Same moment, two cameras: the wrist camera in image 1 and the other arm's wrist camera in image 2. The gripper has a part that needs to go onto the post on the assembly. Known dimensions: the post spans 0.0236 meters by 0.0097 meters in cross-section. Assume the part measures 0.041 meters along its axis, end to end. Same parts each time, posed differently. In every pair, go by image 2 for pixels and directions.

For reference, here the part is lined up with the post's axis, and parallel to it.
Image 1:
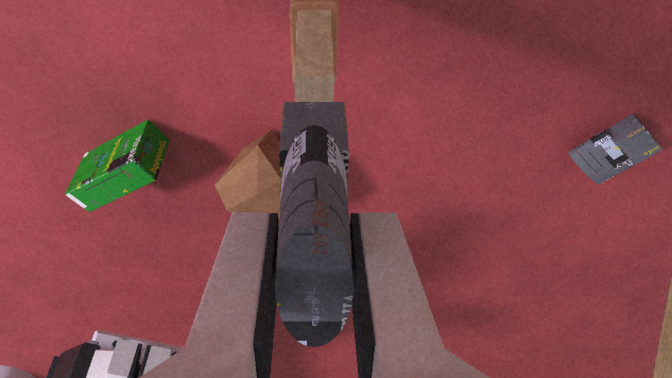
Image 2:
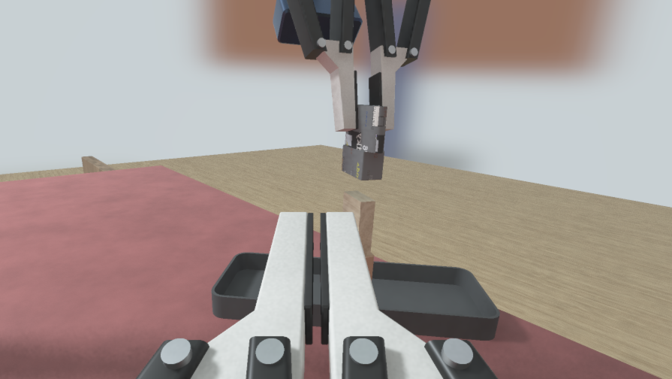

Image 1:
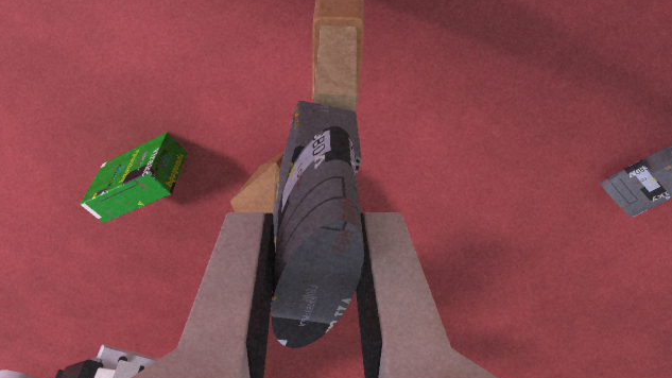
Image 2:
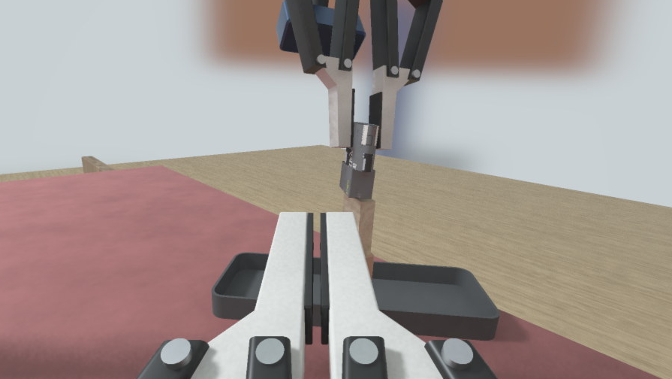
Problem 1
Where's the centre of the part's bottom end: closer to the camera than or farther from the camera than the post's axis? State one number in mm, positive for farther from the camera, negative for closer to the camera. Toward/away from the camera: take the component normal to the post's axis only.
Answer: -4.4
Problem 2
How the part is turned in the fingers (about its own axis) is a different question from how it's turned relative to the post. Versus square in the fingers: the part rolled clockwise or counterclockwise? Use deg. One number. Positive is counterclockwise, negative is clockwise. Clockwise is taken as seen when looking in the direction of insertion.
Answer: -13.4
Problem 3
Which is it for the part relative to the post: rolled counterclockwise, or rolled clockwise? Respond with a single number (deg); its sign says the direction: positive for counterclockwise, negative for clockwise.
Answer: -13.3
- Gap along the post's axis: 3.3 mm

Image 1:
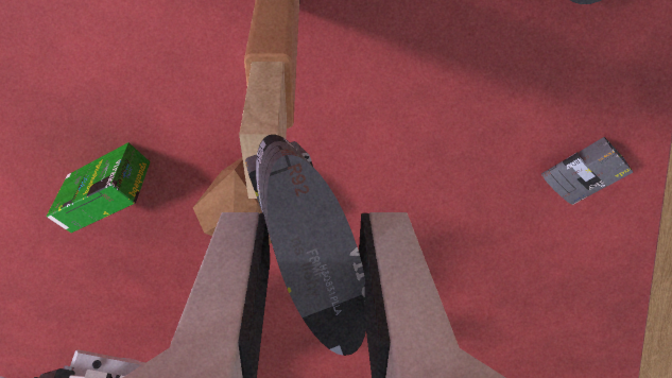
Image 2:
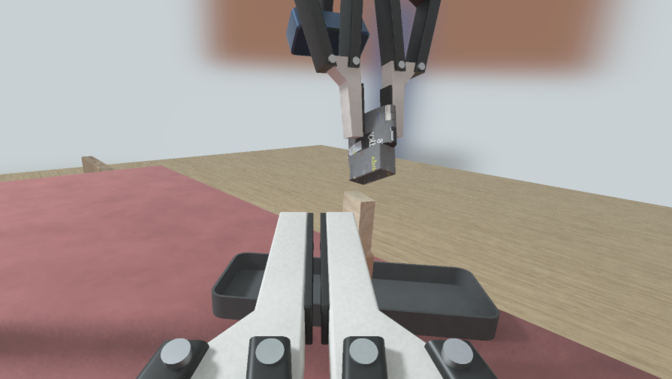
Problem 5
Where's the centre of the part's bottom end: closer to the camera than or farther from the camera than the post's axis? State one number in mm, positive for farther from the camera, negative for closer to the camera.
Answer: 3.4
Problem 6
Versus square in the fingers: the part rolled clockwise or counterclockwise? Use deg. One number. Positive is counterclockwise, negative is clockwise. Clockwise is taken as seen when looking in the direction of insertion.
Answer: 17.5
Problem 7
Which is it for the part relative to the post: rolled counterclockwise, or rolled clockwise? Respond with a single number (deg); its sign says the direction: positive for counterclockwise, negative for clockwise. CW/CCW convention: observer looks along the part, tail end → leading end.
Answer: 14.5
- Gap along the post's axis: 11.4 mm

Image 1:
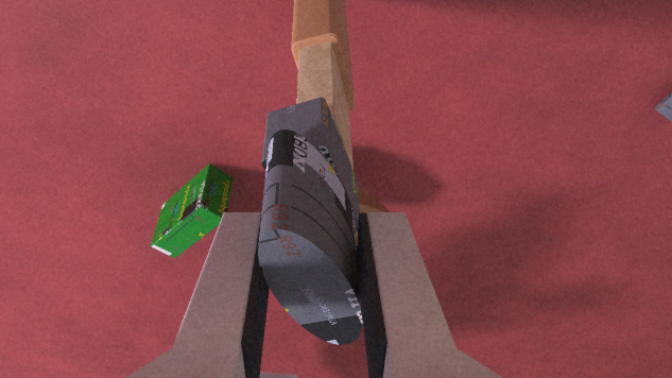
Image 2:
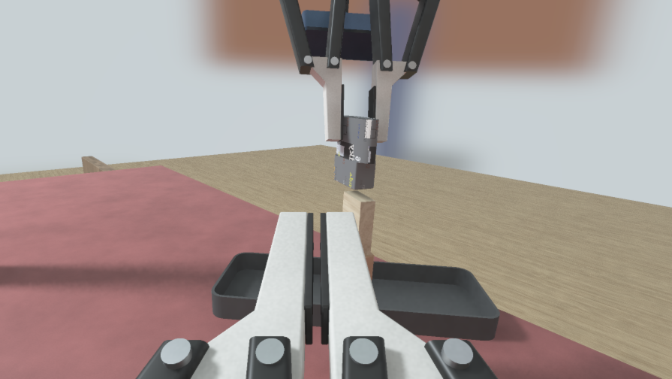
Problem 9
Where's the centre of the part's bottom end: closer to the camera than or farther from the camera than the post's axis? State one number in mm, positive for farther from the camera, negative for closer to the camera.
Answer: 5.9
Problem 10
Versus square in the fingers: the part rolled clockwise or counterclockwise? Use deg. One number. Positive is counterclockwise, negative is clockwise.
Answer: 19.2
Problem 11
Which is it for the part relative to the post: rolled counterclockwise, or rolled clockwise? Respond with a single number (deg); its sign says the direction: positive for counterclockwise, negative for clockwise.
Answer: 4.0
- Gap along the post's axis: 6.0 mm
